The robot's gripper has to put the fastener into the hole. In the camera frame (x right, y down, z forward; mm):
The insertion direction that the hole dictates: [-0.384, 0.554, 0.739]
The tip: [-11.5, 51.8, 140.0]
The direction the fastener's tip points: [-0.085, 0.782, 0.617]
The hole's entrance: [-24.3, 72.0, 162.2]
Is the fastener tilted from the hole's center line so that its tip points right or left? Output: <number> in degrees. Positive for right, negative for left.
17

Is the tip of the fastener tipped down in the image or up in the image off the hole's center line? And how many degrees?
Down, 15°

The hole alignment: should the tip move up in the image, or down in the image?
Down

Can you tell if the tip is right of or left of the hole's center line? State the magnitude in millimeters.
0 mm
